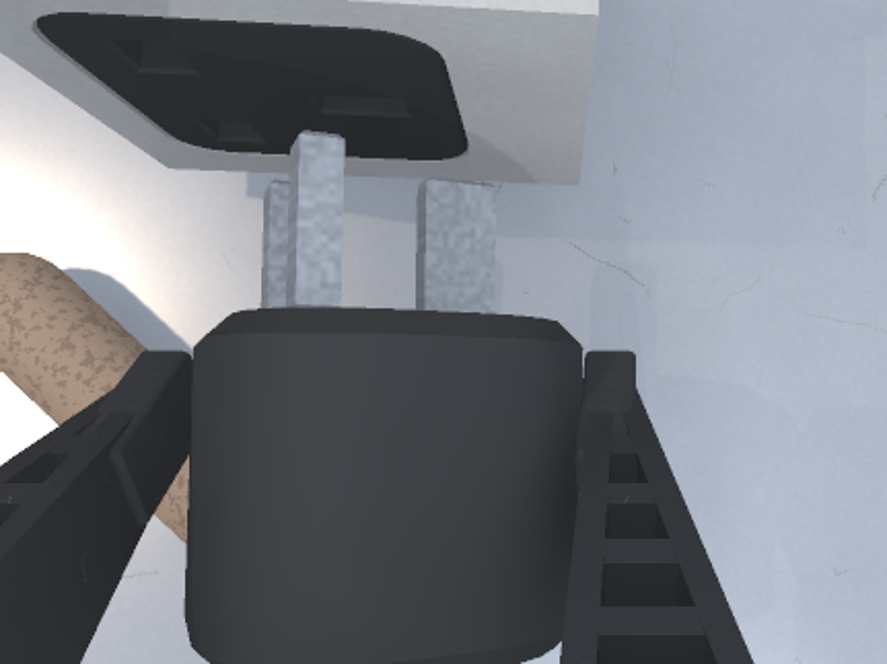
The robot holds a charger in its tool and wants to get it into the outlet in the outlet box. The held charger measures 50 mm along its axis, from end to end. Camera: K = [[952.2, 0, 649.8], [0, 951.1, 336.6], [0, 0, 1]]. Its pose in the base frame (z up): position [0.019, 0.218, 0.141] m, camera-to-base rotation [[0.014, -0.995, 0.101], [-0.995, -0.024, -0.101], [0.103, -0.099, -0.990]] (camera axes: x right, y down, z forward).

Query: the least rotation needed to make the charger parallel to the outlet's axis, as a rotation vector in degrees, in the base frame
[0, 2, -1]
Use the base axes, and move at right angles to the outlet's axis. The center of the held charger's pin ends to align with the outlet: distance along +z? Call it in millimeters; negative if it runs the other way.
3.7
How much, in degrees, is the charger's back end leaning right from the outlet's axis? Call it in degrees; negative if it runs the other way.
1
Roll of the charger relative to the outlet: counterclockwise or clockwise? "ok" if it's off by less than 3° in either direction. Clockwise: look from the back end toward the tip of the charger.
clockwise
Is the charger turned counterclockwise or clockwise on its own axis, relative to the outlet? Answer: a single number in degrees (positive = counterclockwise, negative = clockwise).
-22
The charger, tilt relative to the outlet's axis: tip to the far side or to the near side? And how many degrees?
near side, 1°
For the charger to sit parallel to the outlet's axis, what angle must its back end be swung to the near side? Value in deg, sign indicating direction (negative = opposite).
1
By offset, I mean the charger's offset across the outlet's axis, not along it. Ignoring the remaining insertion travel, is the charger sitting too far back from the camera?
Yes.
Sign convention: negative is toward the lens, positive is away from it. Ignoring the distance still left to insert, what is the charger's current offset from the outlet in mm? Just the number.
1.4
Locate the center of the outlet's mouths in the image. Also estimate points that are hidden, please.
(288,103)
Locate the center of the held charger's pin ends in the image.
(390,175)
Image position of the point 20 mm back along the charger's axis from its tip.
(387,355)
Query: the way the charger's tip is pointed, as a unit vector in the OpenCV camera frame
[0.00, -1.00, 0.07]
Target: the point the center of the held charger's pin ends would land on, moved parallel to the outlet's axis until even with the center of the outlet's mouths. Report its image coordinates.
(392,119)
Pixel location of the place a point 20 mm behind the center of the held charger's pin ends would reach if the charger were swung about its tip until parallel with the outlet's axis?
(382,355)
